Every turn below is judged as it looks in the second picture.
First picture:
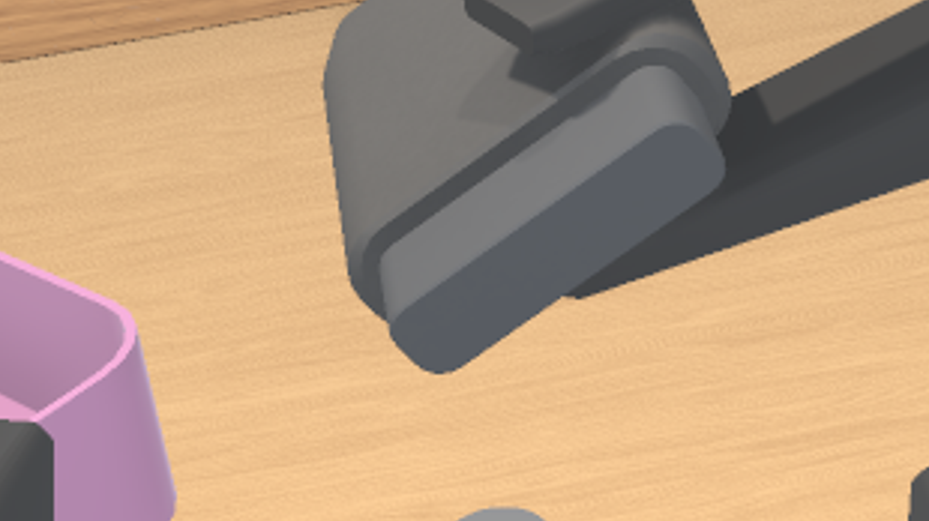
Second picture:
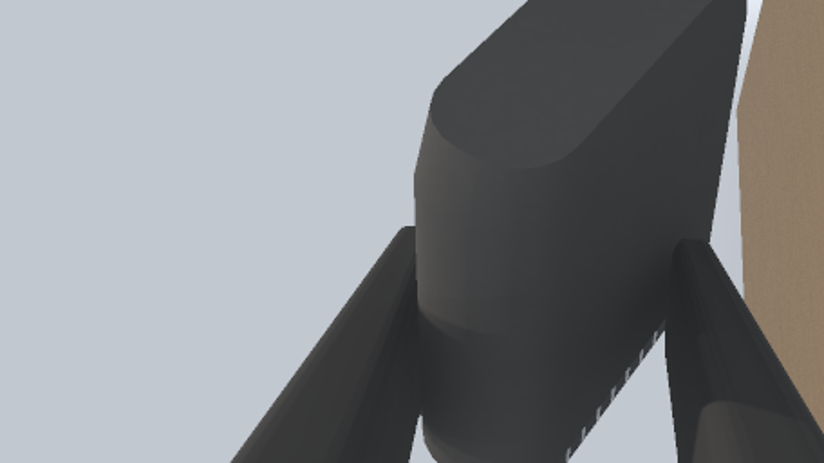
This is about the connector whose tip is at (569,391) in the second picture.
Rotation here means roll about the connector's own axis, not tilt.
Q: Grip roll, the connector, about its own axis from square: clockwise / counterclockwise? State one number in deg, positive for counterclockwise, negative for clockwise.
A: -32
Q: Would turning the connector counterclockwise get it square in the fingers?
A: yes
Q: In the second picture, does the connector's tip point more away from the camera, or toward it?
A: away
